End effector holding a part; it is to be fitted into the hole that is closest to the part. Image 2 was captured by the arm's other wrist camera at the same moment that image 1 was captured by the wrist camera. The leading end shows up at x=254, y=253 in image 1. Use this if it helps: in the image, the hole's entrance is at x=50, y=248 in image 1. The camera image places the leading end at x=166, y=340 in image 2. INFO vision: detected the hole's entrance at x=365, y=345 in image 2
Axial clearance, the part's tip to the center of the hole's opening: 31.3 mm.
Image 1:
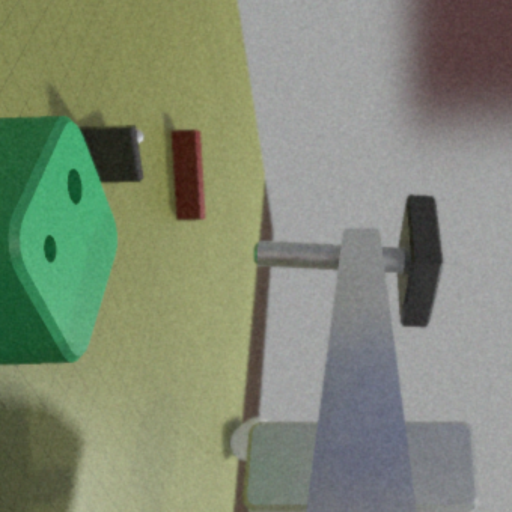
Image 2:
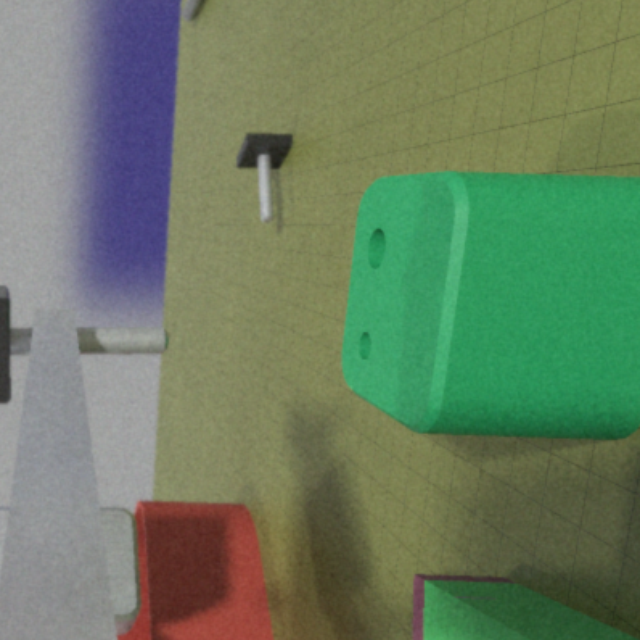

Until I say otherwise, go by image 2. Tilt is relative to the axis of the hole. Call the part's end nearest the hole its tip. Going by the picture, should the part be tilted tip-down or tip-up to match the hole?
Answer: tip-down
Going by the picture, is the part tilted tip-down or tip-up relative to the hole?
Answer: tip-up
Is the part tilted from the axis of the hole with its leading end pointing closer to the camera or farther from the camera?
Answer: Farther
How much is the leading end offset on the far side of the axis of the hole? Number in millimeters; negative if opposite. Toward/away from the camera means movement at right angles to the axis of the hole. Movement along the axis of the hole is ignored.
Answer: -3
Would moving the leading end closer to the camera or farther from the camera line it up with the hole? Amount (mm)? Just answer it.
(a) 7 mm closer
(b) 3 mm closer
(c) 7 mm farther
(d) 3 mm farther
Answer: d
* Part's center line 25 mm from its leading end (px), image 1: x=410, y=260
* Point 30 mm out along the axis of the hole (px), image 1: x=243, y=242
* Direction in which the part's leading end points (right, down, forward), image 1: [-1.00, -0.05, -0.06]
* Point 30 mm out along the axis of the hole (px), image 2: x=172, y=339
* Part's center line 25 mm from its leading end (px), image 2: x=1, y=341
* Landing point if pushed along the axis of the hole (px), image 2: x=372, y=347
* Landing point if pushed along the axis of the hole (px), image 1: x=57, y=259
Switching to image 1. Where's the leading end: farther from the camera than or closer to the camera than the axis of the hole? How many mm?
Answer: Farther, 2 mm
